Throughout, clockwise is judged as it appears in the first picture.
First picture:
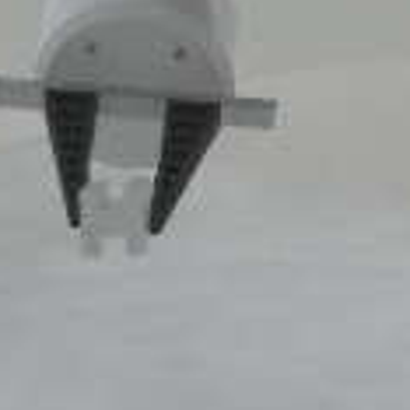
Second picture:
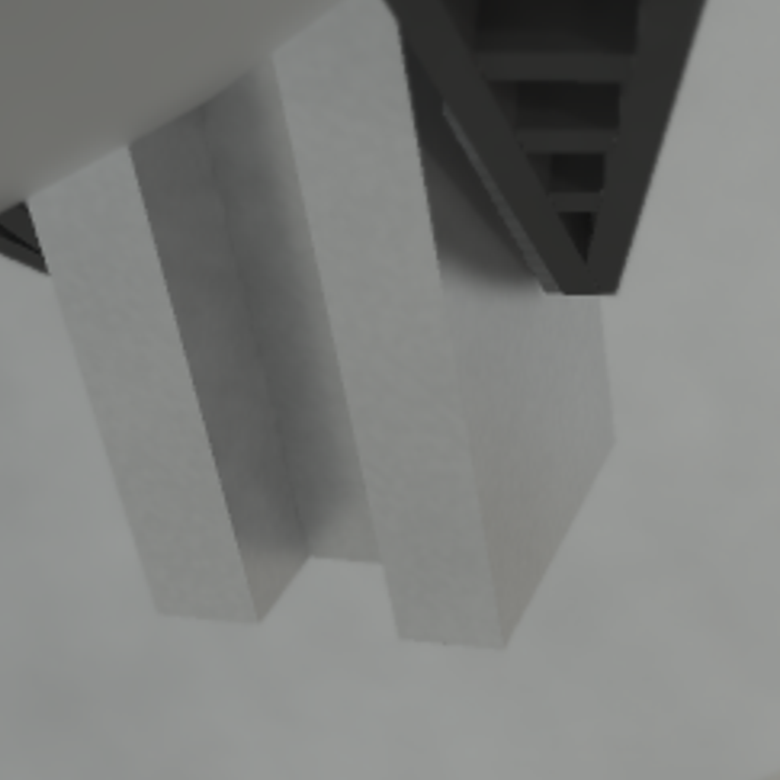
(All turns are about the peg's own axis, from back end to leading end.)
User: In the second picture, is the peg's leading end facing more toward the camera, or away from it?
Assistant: away

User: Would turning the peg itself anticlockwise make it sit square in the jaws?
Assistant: no

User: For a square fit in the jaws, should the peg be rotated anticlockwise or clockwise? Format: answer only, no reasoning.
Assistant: clockwise

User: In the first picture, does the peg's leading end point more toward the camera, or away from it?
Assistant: toward
